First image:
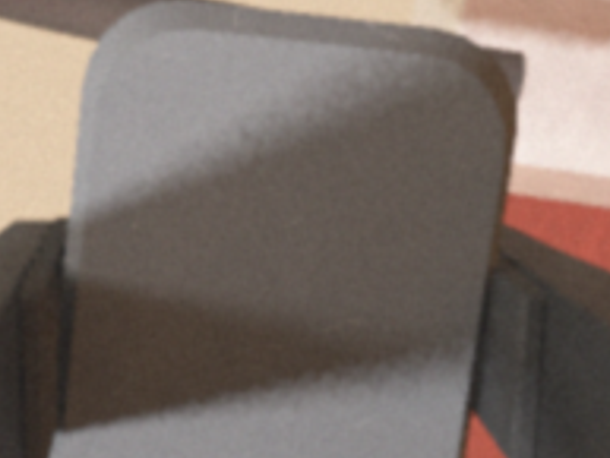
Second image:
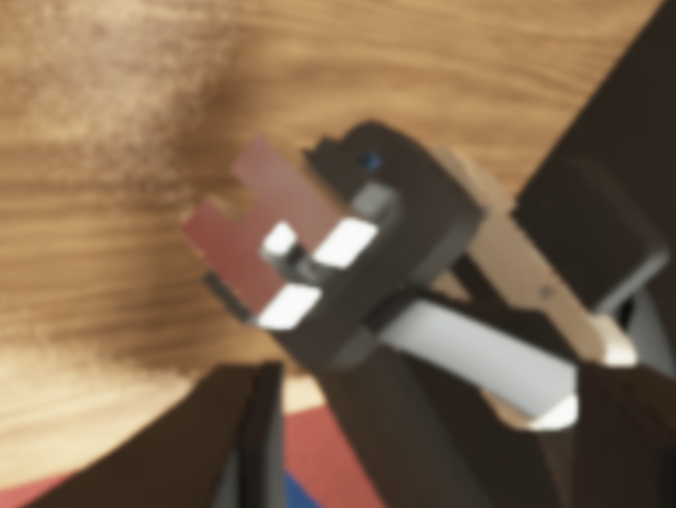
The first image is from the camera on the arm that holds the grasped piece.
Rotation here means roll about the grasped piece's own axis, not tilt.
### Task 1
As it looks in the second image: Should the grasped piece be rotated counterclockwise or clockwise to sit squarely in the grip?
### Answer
clockwise

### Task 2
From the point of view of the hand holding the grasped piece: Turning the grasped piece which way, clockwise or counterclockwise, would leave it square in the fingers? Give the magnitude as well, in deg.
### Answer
counterclockwise, 6°
